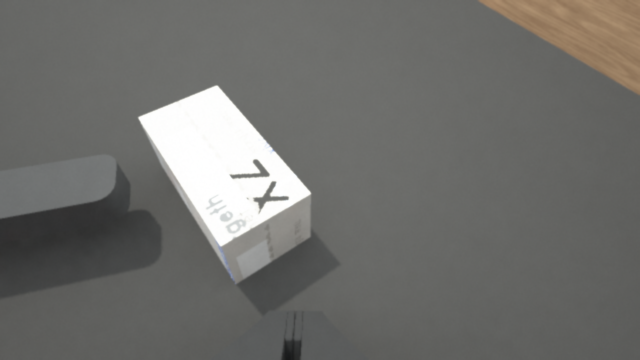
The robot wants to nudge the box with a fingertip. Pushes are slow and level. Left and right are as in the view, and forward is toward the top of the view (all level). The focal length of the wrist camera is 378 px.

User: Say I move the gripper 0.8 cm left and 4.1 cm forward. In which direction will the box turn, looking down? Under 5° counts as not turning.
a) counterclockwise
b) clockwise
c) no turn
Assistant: a
